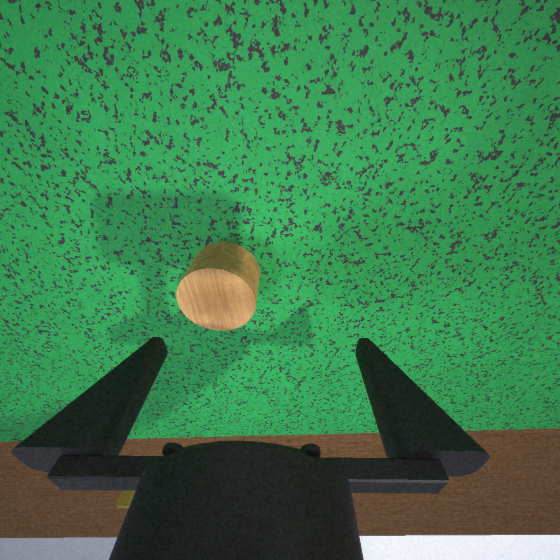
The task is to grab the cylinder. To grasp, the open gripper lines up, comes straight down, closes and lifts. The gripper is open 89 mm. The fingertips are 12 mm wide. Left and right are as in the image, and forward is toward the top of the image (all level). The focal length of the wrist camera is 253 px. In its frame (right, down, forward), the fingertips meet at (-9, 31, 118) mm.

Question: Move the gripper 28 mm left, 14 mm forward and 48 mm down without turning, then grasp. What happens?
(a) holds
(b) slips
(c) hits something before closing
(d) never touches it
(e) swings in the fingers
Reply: a
